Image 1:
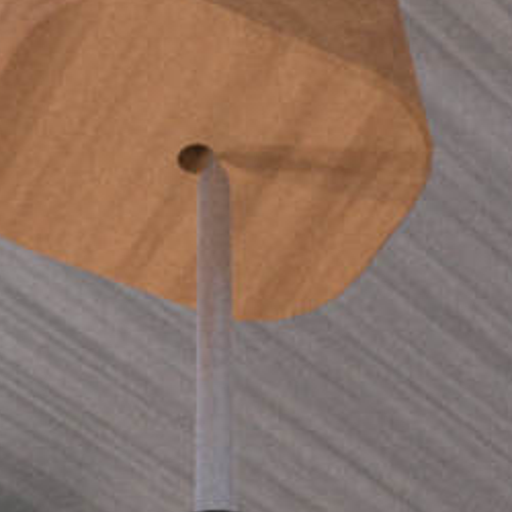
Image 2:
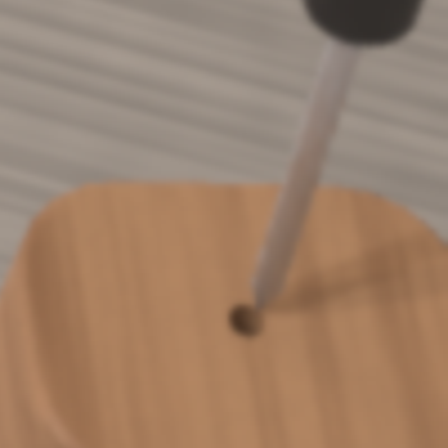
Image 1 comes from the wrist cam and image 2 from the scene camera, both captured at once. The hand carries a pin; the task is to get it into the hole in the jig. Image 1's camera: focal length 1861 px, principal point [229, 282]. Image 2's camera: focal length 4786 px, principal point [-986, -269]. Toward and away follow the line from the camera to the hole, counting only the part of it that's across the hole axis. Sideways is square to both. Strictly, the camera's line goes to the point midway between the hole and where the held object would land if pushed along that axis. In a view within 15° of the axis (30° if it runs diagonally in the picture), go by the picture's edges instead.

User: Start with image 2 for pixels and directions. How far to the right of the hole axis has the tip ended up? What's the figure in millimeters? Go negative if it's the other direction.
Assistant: 0.4
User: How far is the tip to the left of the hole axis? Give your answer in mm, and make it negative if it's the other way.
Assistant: -0.4
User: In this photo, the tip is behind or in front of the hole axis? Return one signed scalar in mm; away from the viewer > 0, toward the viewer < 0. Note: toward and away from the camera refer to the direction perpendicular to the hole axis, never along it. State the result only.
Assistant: 1.2
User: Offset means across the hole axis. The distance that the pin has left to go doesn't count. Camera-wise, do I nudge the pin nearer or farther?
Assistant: nearer
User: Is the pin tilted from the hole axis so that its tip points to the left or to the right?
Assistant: right
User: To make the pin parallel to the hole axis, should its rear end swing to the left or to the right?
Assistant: right
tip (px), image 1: [214, 156]
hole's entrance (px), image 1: [196, 158]
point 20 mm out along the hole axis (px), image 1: [213, 355]
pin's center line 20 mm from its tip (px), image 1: [215, 338]
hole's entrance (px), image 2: [246, 320]
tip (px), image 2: [259, 309]
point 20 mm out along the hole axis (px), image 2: [322, 176]
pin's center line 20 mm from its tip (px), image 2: [309, 156]
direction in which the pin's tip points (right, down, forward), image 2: [0.04, 0.61, 0.80]
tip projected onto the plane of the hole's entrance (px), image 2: [258, 310]
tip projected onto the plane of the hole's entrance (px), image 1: [214, 155]
